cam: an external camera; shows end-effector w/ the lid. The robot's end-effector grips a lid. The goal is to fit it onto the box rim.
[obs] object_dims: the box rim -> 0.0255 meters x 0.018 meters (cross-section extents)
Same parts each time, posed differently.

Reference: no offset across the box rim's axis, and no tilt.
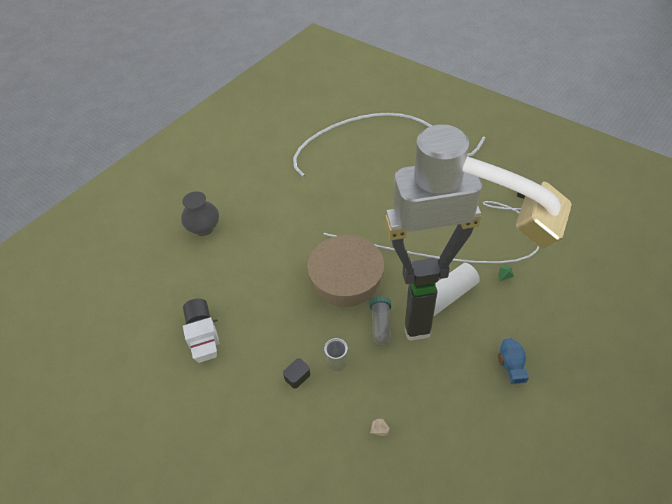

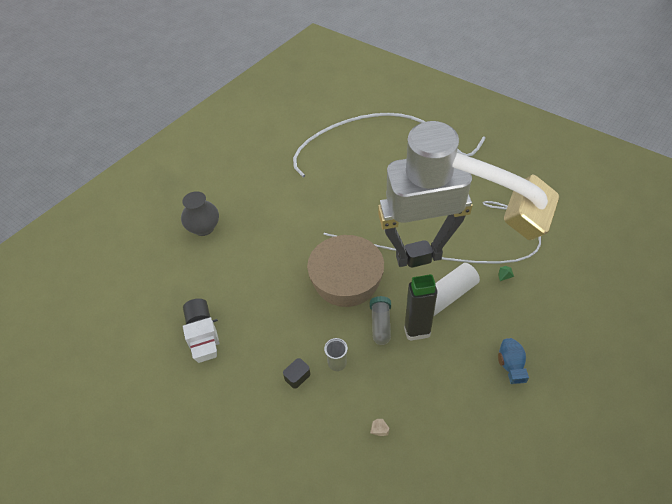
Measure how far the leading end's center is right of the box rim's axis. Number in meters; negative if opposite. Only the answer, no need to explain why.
-0.0103
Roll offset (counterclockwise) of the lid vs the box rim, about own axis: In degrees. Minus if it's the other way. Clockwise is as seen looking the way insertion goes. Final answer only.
8
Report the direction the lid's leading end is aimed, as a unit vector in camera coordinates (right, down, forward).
[0.04, 0.71, 0.71]

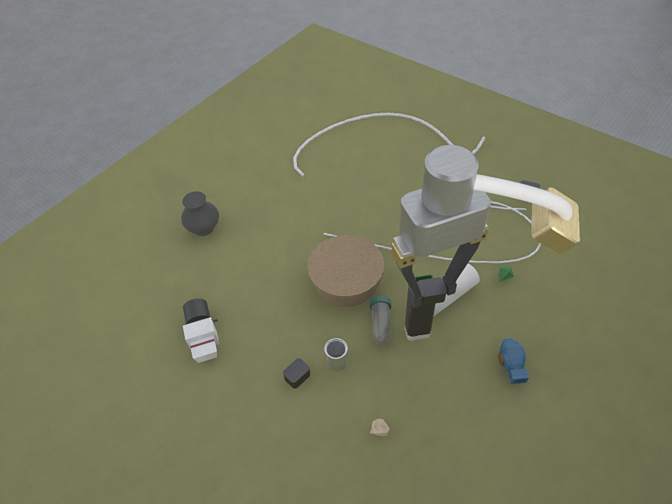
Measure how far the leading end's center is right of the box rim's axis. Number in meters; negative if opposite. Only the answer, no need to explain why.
0.0097
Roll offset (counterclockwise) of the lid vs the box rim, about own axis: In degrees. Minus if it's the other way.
0
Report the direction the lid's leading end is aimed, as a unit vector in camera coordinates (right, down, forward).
[0.05, 0.62, 0.78]

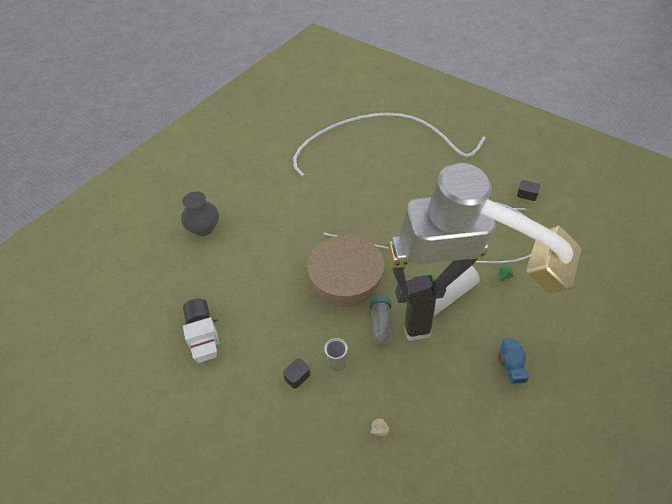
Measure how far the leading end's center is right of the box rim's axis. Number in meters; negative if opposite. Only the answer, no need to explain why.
-0.0018
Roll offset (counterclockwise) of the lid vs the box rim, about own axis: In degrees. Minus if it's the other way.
2
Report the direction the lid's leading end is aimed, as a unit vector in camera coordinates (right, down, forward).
[0.28, 0.76, 0.59]

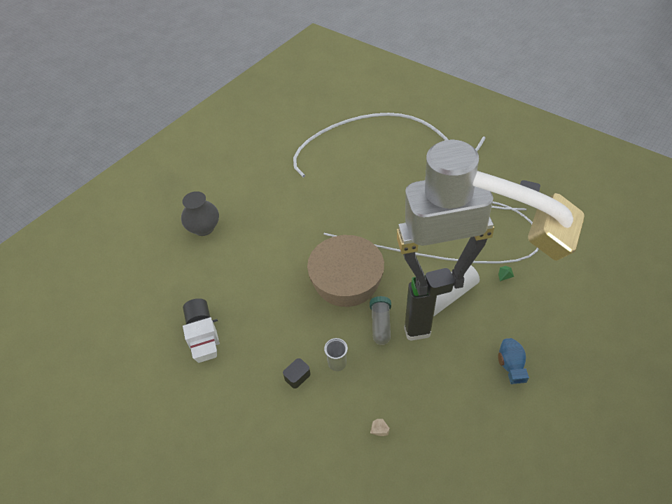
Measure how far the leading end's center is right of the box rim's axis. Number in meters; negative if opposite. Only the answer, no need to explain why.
0.0167
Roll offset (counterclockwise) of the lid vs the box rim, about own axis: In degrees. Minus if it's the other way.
8
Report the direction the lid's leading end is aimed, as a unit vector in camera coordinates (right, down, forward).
[-0.02, 0.63, 0.78]

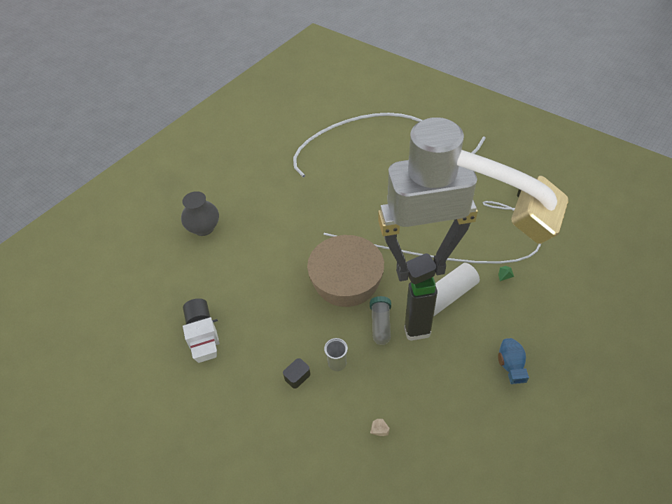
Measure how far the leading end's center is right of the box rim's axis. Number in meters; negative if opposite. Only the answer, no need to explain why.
-0.0052
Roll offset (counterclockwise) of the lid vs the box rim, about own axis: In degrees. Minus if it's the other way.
13
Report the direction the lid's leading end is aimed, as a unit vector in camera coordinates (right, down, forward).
[0.11, 0.47, 0.87]

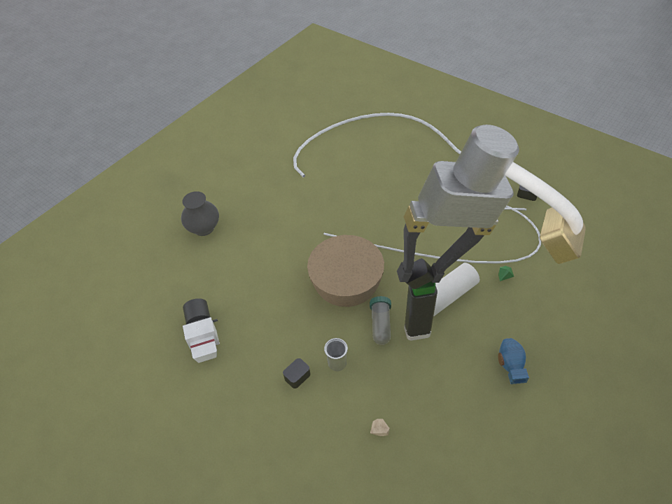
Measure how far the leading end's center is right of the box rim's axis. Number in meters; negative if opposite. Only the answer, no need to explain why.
-0.0035
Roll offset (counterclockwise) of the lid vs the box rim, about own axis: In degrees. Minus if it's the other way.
0
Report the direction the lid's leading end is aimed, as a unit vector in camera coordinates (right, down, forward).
[0.56, 0.45, 0.70]

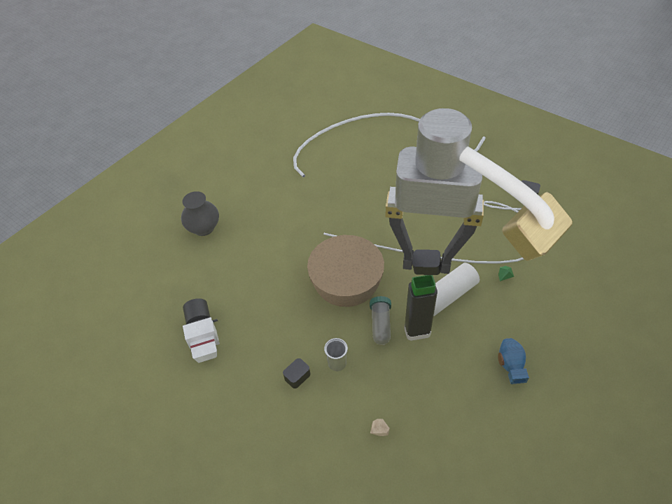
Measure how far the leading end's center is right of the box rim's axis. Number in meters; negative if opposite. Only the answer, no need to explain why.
0.0020
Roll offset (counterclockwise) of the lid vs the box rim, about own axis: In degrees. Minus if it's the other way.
-19
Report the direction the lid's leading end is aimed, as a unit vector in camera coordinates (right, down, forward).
[0.22, 0.54, 0.81]
